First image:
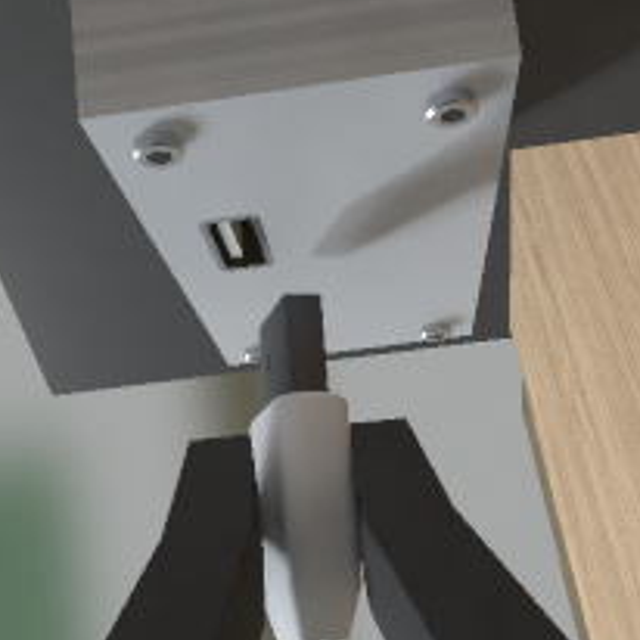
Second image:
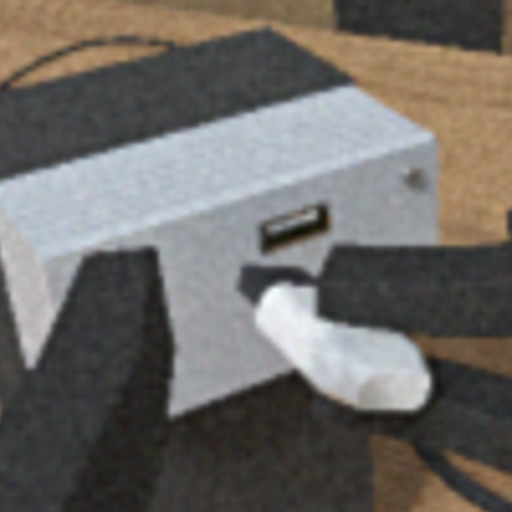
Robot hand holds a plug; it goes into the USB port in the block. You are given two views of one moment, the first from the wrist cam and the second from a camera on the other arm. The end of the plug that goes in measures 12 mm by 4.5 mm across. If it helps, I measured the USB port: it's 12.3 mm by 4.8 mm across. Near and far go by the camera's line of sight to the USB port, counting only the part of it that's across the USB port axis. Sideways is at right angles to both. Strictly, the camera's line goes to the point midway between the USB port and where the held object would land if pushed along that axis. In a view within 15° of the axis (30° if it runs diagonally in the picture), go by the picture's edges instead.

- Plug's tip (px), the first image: (288, 310)
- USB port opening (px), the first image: (238, 245)
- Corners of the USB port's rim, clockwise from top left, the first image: (206, 224), (250, 218), (267, 263), (226, 268)
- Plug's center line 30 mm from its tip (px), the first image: (307, 564)
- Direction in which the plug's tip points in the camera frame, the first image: [-0.08, -0.99, 0.15]
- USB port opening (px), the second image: (295, 228)
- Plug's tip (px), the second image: (270, 277)
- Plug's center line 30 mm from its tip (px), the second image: (362, 362)
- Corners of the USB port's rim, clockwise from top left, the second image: (262, 226), (326, 205), (327, 230), (264, 251)
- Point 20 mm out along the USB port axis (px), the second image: (356, 279)
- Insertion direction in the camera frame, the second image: [-0.52, -0.45, 0.73]
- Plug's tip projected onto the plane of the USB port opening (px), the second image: (255, 263)
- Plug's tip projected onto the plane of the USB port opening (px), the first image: (284, 267)
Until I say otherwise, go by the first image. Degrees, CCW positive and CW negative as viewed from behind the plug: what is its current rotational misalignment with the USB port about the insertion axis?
-22°
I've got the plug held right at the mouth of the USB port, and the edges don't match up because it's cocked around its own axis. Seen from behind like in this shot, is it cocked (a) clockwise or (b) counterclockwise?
a
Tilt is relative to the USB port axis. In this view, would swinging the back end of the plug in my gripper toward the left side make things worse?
Yes
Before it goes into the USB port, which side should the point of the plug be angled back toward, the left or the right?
It should be angled back toward the left.
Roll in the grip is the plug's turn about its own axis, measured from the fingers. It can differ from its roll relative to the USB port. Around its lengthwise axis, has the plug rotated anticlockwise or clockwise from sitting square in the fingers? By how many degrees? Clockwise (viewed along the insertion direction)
Clockwise, 17°
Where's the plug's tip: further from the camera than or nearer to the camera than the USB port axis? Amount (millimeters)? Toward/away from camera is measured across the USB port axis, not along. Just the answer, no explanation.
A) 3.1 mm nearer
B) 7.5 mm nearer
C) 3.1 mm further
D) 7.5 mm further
D
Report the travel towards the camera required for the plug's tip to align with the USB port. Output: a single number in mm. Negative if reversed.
7.5
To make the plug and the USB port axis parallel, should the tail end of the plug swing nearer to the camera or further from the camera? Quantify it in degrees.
Nearer, 1°
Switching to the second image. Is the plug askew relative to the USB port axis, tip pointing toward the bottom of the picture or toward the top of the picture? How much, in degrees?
0°
